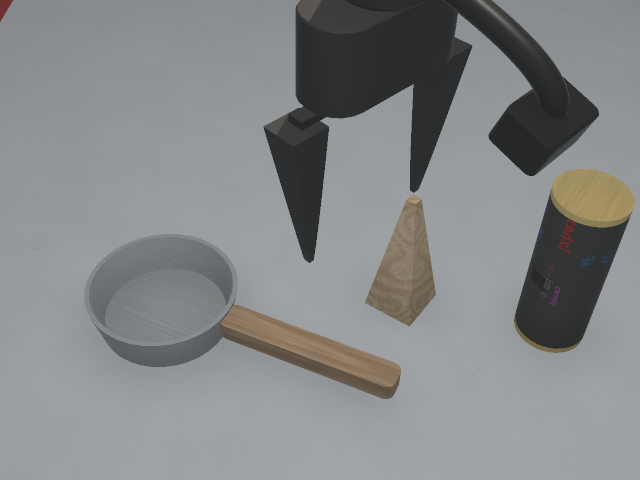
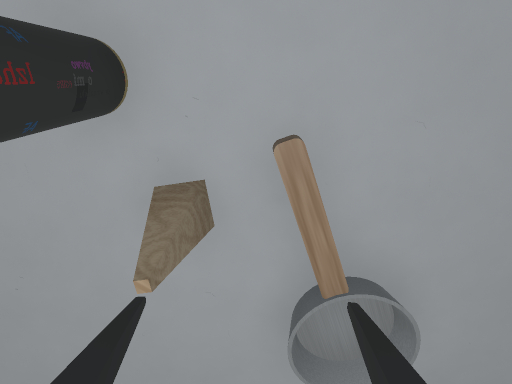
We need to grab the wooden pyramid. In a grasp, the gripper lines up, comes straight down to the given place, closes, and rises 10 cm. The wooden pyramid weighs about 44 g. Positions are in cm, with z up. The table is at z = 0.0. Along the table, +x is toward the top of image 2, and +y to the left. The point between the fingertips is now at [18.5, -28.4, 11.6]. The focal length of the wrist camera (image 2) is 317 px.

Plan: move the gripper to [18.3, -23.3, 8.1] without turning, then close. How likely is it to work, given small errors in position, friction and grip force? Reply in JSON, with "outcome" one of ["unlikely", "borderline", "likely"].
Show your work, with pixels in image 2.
Open fingertips: [76, 263] and [242, 268]
Their height above the table: 8.1 cm
Way in: clear.
The fingers overlap it by 2.3 cm from their tips.
Width at the pads: 1.5 cm
Once gripped, the pads press on it about 15° from head-on.
Weight: about 44 g
Center of mass: [176, 223], 0.3 cm horizontally from the middle of where it's gripped
The pads can hold that.
Answer: {"outcome": "likely"}

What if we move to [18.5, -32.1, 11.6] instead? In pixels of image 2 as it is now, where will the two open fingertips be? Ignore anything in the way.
[224, 299] and [424, 304]

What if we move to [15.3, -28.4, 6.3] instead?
[177, 286] and [320, 290]

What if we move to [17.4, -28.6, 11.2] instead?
[155, 312] and [346, 318]

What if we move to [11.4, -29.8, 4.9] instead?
[205, 318] and [332, 321]

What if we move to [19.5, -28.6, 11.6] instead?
[147, 281] and [354, 287]

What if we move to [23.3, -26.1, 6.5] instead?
[124, 171] and [292, 176]

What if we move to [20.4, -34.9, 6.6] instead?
[276, 218] and [434, 223]
